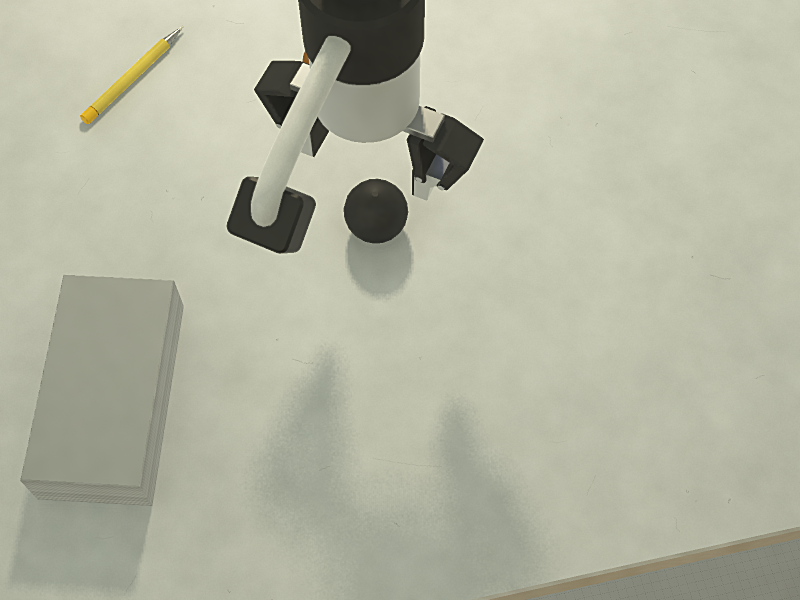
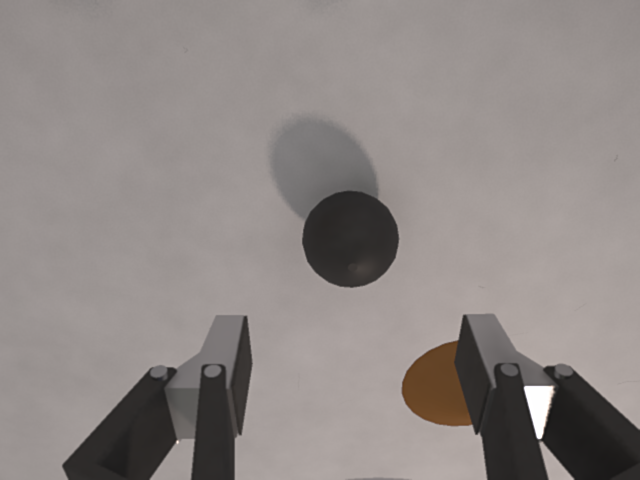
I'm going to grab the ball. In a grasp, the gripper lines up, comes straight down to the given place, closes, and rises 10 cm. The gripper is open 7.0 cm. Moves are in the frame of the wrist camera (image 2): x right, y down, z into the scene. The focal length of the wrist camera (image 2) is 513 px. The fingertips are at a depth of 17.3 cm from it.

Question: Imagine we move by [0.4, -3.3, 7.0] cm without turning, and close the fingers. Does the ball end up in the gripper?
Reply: Yes

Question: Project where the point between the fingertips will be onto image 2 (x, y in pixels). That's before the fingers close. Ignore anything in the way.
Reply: [353, 240]

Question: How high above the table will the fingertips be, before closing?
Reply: 2.6 cm
